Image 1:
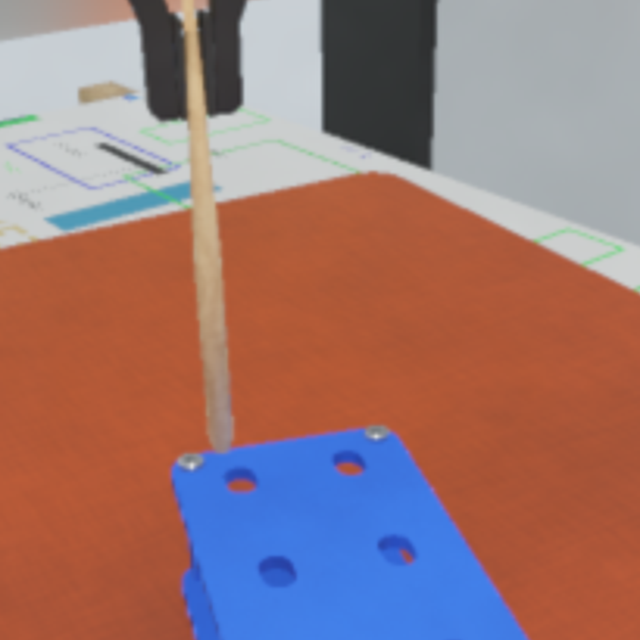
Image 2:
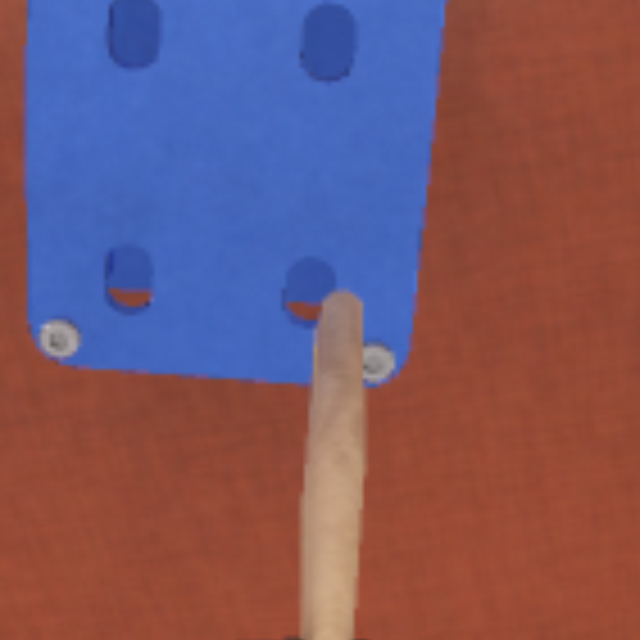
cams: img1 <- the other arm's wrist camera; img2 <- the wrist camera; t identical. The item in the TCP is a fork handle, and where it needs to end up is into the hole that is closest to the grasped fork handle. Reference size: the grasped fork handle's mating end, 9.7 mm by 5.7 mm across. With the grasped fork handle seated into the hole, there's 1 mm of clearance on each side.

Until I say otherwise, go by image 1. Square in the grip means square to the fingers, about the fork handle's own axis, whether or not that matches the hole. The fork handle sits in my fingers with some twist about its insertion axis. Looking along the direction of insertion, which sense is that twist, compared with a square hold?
Clockwise
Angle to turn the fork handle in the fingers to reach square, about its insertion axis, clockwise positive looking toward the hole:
-13°
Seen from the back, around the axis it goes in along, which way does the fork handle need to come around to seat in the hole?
Counterclockwise
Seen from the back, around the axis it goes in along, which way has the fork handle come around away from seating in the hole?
Clockwise
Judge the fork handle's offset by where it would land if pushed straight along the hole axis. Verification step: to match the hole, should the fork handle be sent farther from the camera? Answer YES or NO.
YES
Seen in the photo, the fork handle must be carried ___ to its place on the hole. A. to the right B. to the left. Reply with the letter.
A
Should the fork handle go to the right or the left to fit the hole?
It should go to the right.
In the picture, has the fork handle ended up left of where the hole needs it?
Yes
